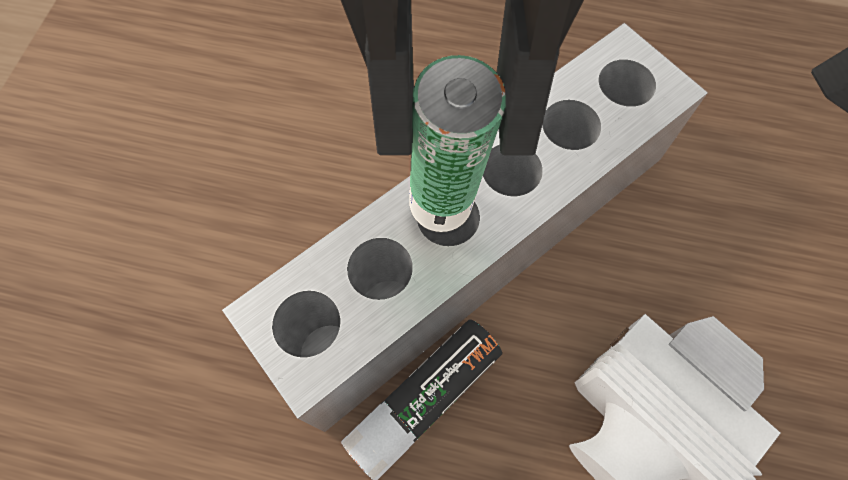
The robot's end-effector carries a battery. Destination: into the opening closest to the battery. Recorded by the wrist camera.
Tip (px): [440, 202]
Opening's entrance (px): [448, 216]
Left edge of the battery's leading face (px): [409, 199]
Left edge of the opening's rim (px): [416, 215]
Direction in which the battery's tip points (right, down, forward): [-0.04, 0.30, 0.95]
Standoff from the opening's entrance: 6.1 mm
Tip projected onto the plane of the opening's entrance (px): [440, 209]
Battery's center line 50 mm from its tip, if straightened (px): [444, 118]
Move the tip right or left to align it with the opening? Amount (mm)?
Right, 2.8 mm
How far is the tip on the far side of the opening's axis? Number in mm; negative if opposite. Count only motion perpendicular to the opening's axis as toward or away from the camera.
2.5
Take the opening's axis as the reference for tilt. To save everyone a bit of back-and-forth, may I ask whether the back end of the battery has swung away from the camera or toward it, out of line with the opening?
Toward
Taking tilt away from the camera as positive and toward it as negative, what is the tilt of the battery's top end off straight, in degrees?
-5°
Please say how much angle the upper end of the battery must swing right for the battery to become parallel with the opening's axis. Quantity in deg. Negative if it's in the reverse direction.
-3
